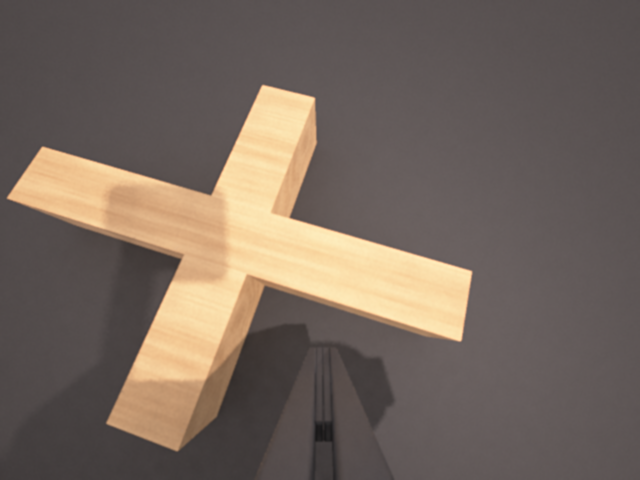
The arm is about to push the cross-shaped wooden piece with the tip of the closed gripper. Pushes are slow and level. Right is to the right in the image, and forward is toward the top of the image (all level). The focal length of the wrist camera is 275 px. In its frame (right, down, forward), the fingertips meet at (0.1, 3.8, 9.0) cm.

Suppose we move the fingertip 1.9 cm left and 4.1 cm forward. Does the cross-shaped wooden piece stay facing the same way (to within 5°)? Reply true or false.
false

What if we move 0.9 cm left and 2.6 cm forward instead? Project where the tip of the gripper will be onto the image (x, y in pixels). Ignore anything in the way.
(298, 276)

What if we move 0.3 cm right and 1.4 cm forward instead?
(332, 312)

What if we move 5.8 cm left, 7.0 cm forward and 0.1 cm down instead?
(180, 167)

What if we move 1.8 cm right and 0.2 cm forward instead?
(377, 348)

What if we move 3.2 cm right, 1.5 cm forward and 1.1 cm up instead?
(429, 305)
